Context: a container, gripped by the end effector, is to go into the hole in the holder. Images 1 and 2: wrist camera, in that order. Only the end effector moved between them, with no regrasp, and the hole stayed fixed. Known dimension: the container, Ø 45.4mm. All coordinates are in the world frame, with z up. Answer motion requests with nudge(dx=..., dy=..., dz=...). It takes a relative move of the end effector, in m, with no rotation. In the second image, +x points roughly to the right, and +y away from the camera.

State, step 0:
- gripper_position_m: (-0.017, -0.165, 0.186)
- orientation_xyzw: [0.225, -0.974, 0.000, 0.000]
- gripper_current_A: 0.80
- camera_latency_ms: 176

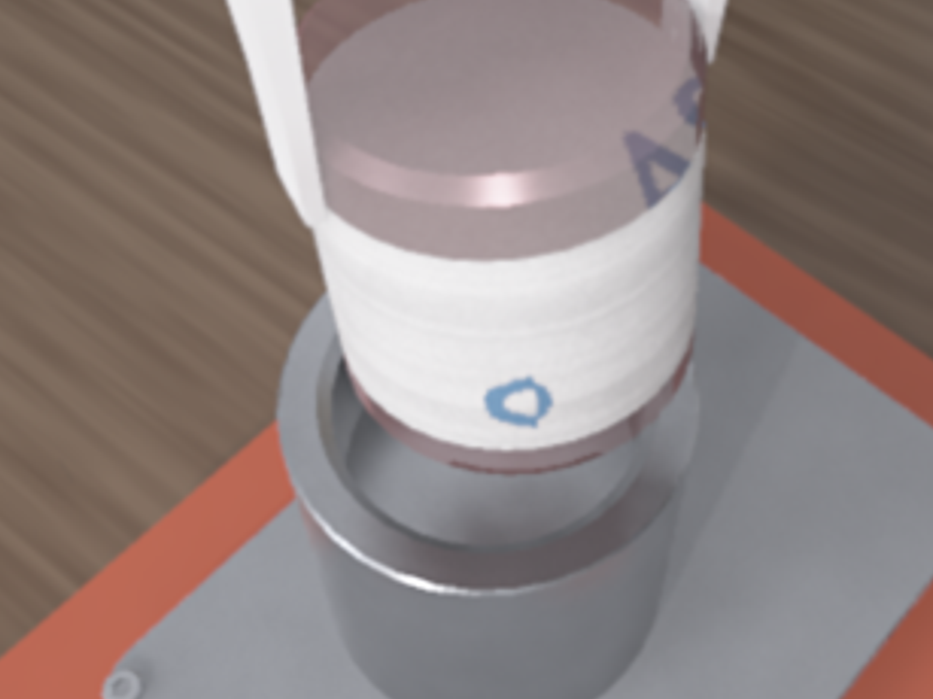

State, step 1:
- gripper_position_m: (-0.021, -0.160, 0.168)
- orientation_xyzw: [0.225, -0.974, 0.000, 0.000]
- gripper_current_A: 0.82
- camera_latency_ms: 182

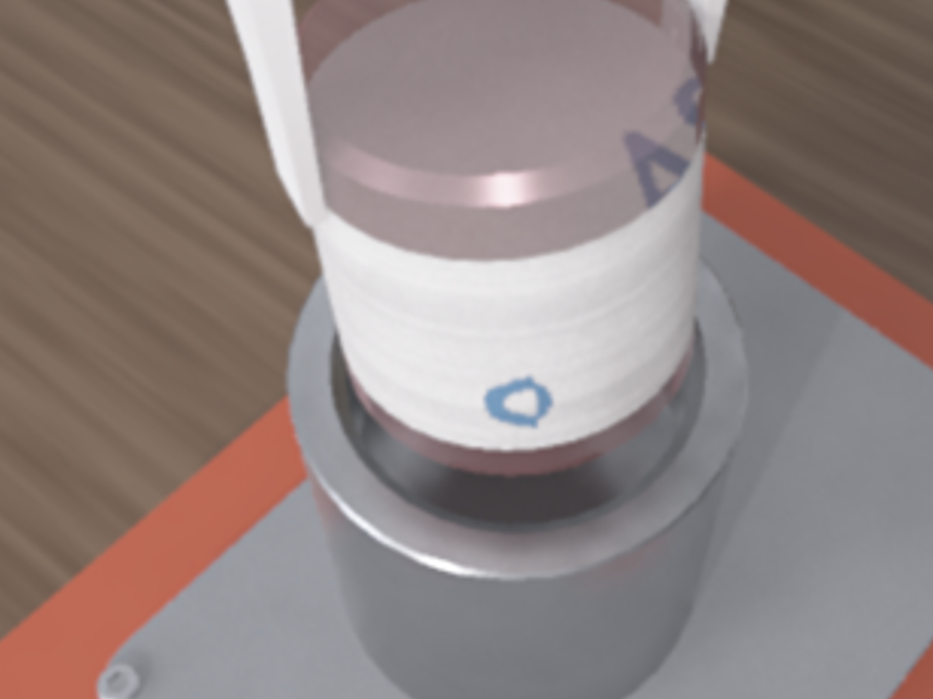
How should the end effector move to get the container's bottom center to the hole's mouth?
nudge(dx=0.000, dy=0.001, dz=-0.007)
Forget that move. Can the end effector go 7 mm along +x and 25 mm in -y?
nudge(dx=0.007, dy=-0.025, dz=0.000)
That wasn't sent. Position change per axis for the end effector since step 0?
(-0.004, 0.005, -0.018)
